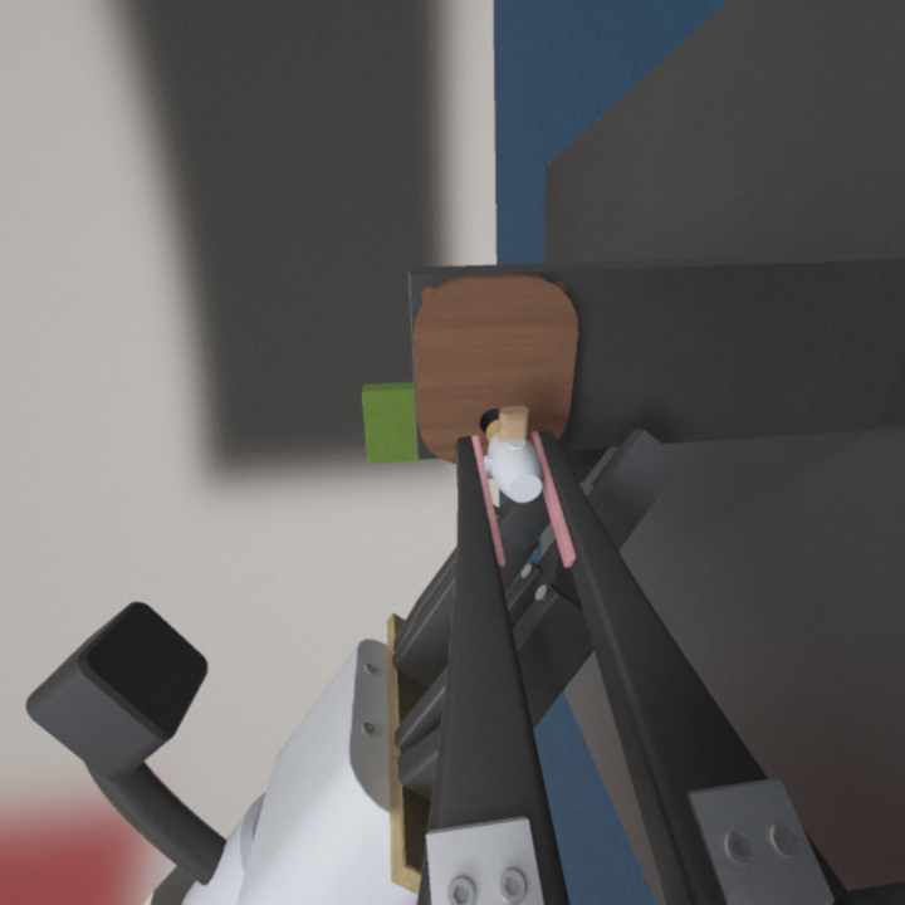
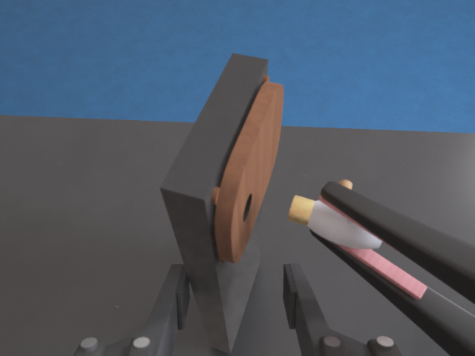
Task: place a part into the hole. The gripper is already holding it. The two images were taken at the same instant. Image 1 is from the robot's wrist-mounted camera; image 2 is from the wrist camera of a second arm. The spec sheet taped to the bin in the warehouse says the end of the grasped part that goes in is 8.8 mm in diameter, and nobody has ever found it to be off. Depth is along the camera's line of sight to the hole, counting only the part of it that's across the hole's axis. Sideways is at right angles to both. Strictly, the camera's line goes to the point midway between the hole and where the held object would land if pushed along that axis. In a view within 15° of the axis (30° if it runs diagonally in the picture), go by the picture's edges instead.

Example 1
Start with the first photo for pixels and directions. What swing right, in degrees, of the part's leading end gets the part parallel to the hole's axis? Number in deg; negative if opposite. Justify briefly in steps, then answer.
Leading end at [500, 431]
20 mm back along its center line: [515, 467]
If it were straight, that would be at [514, 465]
The difference has a component of 0.6 px right
At about 3.72 px/mm, that's 0.6 / 3.72 = 0.2 mm
Its tail end leans asin(0.2 / 20) = 1° that way, so its leading end points left
Final answer: 1
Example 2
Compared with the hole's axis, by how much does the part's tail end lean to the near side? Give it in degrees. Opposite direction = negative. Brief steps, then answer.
If it were straight, the part would be seen about 30° from end-on
It's seen about 32° from end-on
Its tail end leans 32 - 30 = 2° to the far side, so its leading end points to the near side
Final answer: -2
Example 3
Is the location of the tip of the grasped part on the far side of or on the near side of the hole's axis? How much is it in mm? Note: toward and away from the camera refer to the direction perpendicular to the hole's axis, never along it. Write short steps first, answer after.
The first photo: leading end at [500, 431], hole at [494, 422]
The second photo: leading end at [291, 207], hole at [247, 207]
Let g be the gap along the axis, d the offset away from the first photo's camera, and s the offset to the right in the first photo
s ≈ 0.6 mm
In the first photo it looks 3.2 mm out along the axis: 0.48 g + 0.88 d = 3.2
In the second photo it looks 14.1 mm out along the axis: 0.99 g - 0.03 d + 0.16 s = 14.1
Solving: g = 14.0 mm, d = -4.0 mm
Final answer: Near side, 4.0 mm
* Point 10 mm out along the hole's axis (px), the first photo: [500, 436]
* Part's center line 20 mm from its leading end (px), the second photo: [350, 226]
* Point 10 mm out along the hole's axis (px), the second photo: [276, 215]
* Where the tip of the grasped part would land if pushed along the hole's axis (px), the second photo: [250, 196]
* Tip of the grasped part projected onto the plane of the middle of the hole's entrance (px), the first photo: [491, 411]
